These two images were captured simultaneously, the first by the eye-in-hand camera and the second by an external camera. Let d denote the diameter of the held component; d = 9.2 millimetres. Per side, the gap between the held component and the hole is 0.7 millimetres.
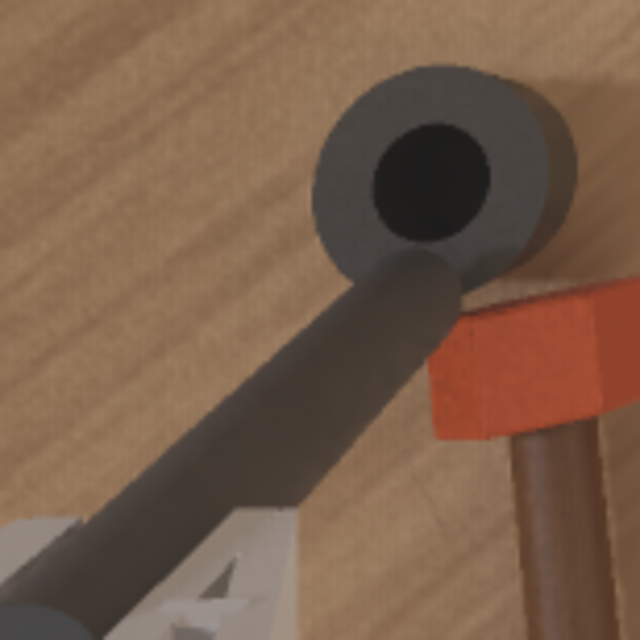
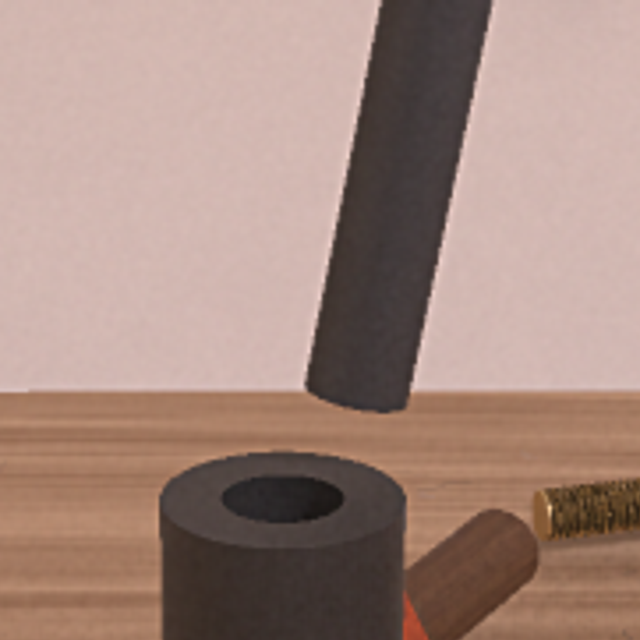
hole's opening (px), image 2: [282, 498]
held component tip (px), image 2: [355, 394]
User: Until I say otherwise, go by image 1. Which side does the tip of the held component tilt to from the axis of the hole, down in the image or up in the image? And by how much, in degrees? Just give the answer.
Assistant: 10.3° up
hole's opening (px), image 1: [431, 182]
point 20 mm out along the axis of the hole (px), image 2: [283, 276]
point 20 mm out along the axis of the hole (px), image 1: [400, 185]
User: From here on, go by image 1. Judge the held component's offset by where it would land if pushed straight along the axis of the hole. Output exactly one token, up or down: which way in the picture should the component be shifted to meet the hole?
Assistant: up
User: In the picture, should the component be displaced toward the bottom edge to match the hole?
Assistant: No
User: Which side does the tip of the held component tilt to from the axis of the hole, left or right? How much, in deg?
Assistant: 5.3° right
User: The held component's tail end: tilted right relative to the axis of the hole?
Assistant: no
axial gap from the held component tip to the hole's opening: 6.5 mm
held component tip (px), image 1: [410, 301]
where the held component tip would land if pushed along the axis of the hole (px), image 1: [420, 297]
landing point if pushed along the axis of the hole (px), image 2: [355, 464]
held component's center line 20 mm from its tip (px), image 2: [402, 171]
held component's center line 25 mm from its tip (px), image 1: [329, 383]
